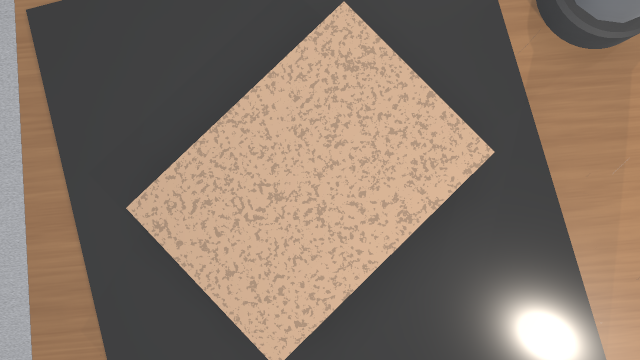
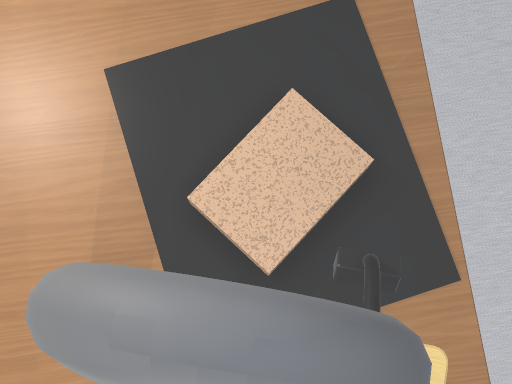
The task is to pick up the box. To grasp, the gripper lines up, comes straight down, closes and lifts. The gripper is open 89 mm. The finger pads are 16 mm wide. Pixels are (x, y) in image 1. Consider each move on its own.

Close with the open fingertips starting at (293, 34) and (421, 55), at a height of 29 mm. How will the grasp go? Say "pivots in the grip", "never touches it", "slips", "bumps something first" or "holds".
slips

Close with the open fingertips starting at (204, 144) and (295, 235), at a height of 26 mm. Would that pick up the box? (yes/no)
no
